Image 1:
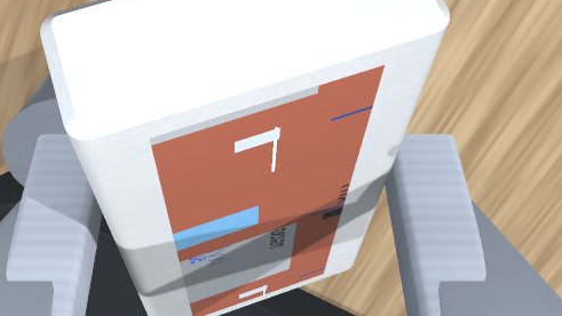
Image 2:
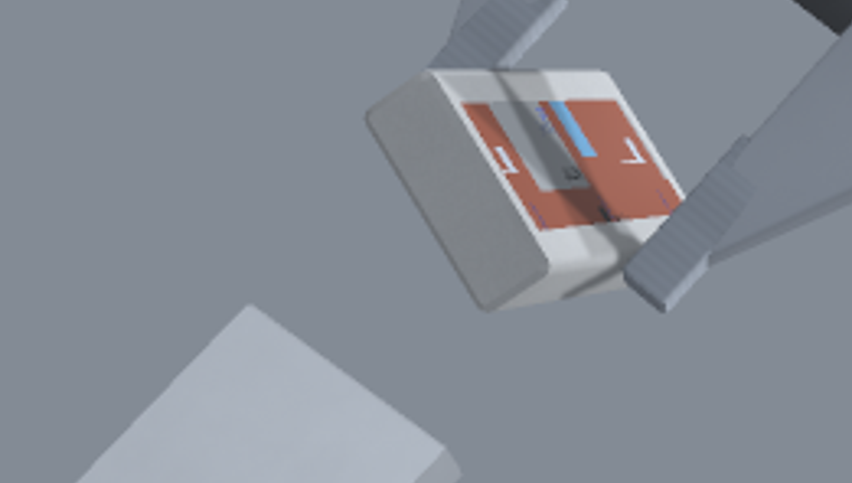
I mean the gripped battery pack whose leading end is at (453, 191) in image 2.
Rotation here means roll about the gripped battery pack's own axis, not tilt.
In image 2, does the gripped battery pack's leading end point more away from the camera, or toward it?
Toward
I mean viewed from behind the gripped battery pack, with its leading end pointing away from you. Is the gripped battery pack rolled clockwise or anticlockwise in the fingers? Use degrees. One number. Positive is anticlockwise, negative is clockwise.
19
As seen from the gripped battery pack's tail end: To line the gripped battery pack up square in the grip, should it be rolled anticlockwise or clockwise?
Clockwise
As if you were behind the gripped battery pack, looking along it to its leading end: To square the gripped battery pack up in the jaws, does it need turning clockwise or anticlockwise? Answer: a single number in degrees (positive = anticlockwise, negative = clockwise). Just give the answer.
-19
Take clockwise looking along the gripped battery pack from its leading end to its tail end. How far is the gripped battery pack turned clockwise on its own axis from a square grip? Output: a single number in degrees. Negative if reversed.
19
